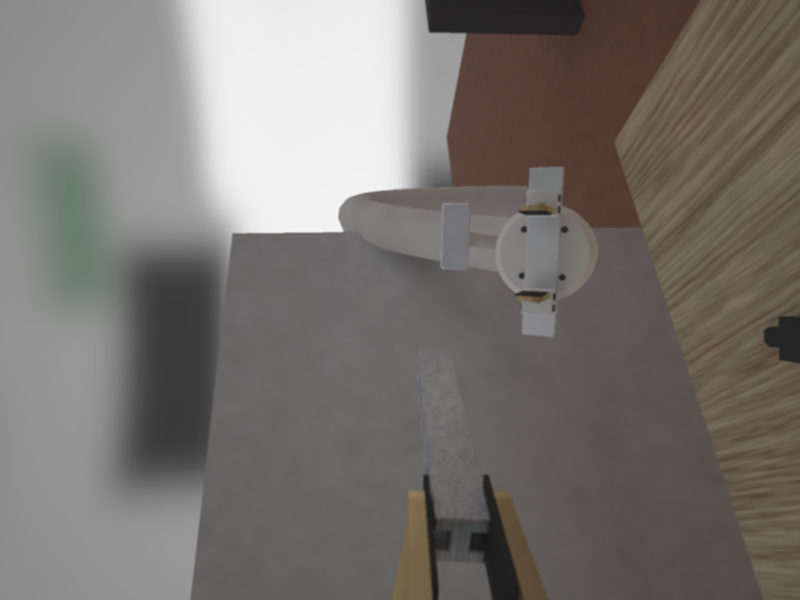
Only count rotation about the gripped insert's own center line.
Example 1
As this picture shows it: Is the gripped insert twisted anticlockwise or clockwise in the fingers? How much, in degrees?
3.9° clockwise

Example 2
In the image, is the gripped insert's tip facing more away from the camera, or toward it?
away

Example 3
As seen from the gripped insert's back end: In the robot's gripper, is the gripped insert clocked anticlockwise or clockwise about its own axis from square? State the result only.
clockwise
